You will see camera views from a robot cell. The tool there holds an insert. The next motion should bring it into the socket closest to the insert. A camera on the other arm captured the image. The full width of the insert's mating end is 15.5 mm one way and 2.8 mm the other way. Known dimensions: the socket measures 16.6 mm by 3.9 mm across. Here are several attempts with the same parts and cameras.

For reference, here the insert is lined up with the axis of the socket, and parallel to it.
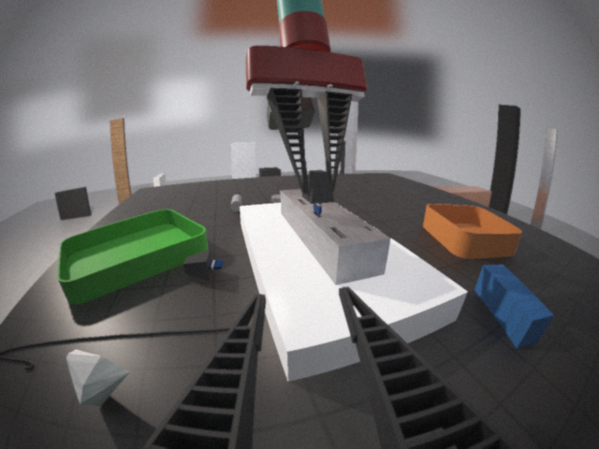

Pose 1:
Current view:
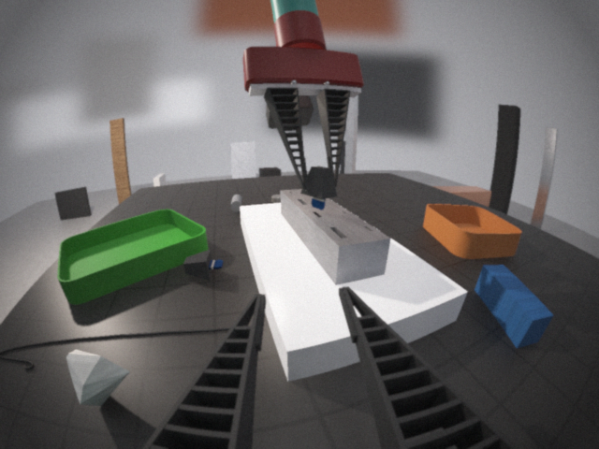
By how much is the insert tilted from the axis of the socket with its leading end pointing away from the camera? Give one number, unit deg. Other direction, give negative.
-1

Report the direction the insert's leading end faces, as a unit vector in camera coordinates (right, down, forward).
[-0.06, 0.94, 0.34]

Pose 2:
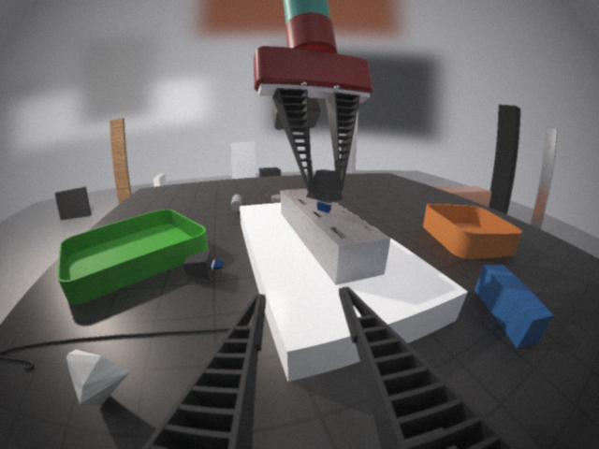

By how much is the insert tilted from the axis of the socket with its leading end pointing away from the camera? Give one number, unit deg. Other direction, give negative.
0

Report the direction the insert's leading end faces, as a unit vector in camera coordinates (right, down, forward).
[-0.04, 0.93, 0.35]
